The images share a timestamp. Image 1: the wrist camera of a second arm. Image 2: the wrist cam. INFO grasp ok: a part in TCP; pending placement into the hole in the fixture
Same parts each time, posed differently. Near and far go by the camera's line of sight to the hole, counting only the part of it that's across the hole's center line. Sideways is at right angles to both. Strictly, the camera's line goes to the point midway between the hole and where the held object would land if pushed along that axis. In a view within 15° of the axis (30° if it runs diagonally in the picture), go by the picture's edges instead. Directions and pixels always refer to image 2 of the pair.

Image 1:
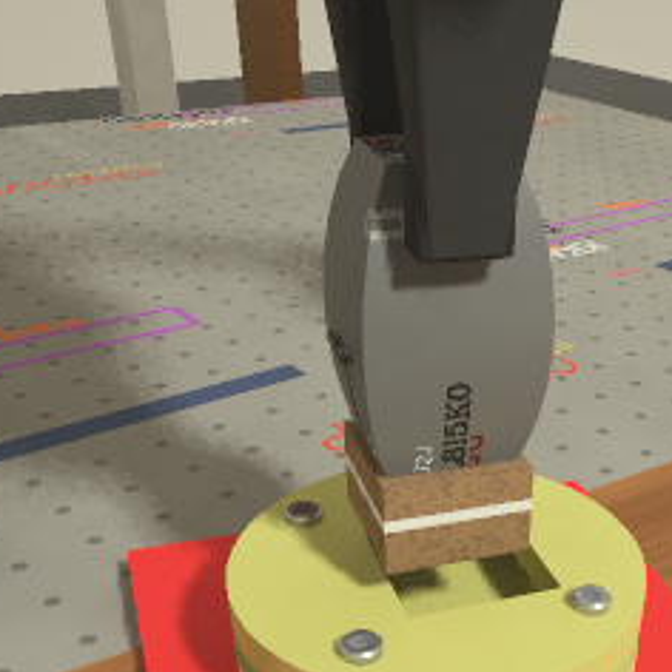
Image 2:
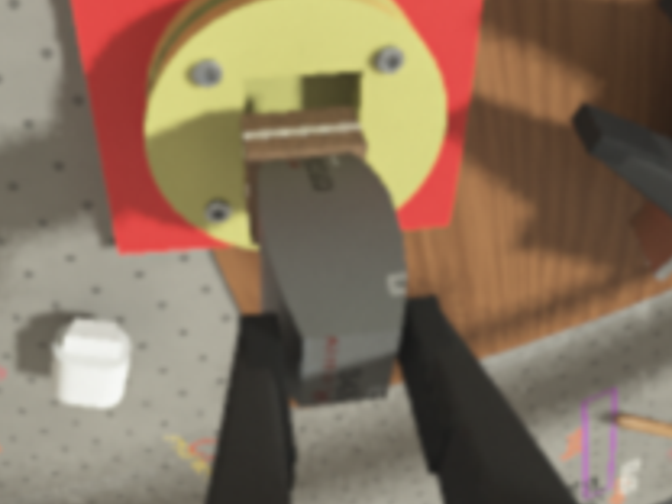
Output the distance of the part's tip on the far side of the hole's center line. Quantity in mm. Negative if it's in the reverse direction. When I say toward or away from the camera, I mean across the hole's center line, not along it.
2.8
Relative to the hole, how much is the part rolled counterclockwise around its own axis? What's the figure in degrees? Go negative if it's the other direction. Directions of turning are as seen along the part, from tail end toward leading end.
0
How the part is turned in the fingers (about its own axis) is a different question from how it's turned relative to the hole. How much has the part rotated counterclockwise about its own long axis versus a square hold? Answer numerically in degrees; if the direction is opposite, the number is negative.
0

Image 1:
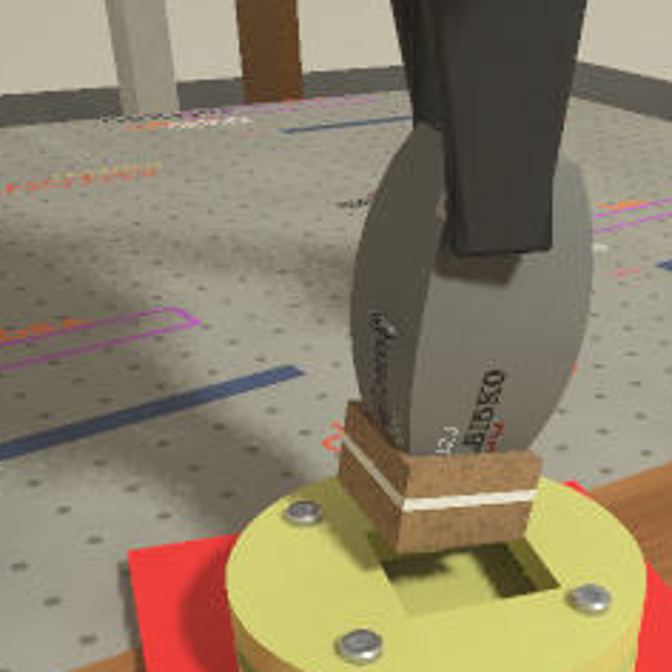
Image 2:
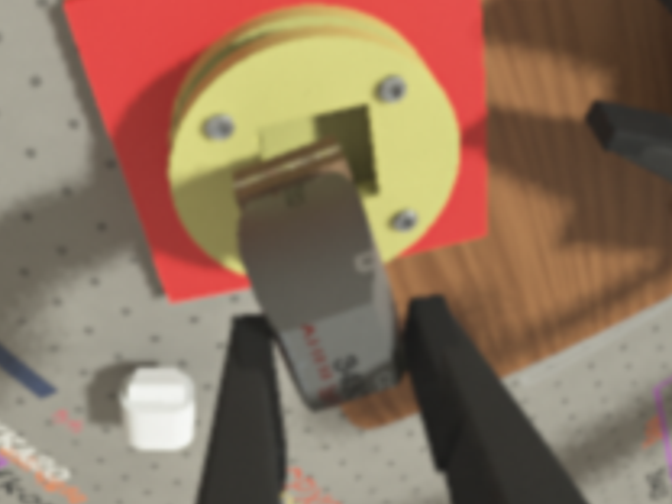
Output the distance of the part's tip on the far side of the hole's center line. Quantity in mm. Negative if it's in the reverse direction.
3.0
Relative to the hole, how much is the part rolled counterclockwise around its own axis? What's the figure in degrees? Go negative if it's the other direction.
9
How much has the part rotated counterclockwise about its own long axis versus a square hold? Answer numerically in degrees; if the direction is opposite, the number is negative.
18

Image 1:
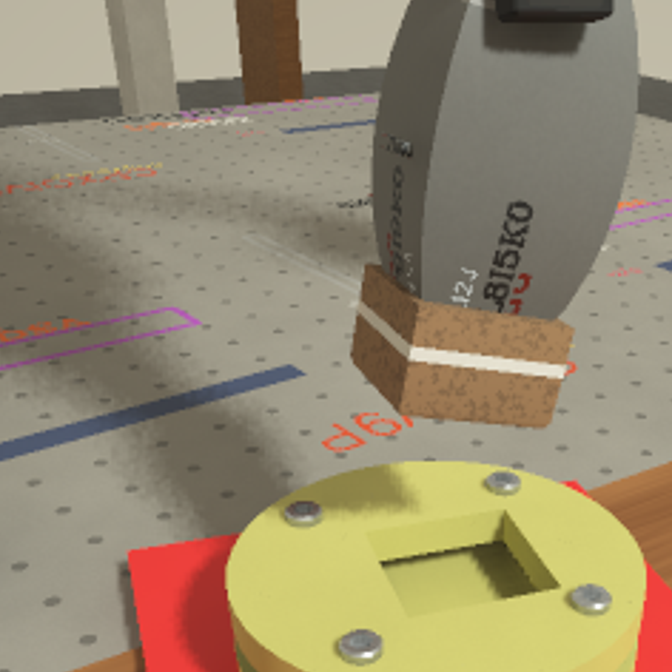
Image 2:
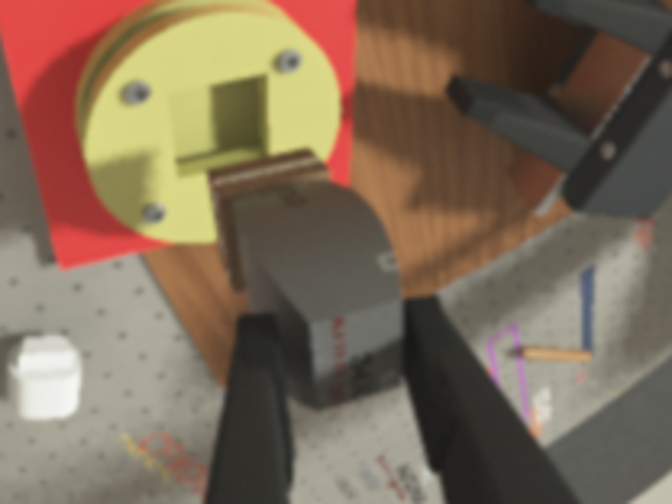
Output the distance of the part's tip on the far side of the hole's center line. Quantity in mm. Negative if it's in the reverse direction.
2.4
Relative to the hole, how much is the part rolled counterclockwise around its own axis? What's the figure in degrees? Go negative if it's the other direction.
2
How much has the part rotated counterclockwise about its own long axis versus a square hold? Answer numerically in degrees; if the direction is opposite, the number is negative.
5

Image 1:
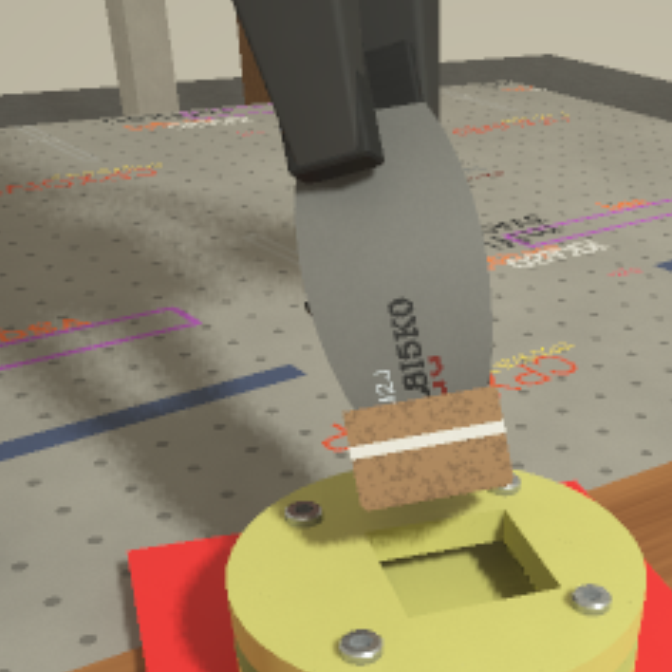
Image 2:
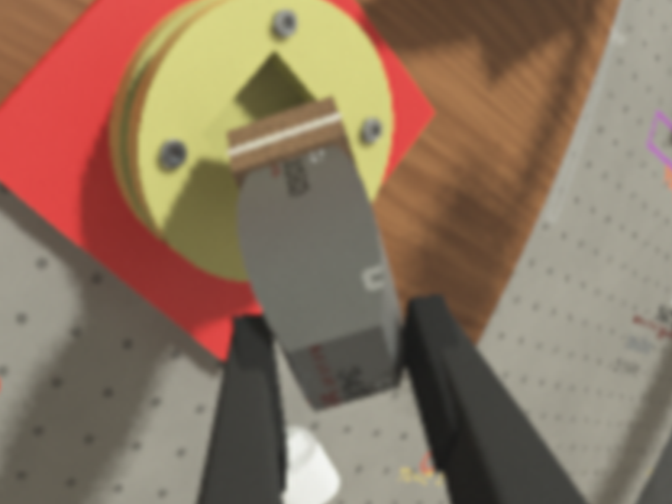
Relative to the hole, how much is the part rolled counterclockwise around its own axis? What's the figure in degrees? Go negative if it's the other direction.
-18
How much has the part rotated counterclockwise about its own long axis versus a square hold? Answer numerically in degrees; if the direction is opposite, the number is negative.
17
